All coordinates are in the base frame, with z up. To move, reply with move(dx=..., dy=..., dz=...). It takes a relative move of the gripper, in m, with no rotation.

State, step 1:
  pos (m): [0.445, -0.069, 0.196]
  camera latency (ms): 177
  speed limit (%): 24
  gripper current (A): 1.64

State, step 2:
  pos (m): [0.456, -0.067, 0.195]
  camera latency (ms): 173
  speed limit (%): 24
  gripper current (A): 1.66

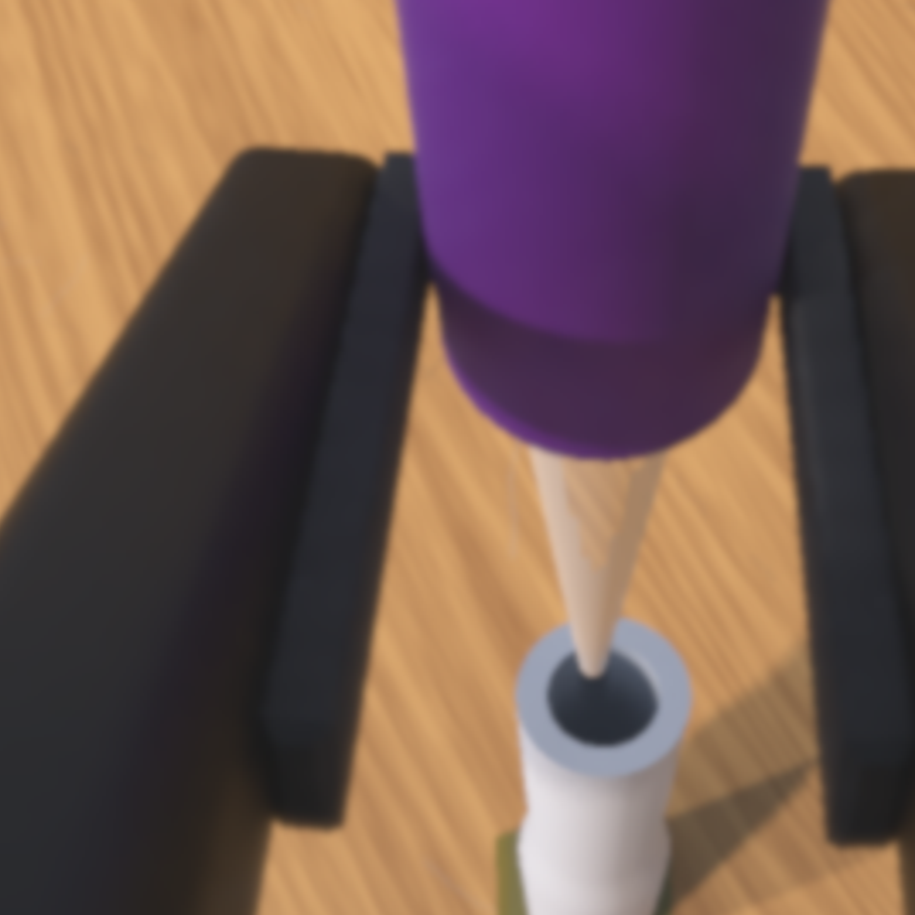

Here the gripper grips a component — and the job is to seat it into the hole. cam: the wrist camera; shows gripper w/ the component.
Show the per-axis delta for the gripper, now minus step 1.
[0.011, 0.002, -0.001]

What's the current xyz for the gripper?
[0.456, -0.067, 0.195]

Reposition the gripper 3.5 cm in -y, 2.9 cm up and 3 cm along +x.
move(dx=0.030, dy=-0.035, dz=0.029)
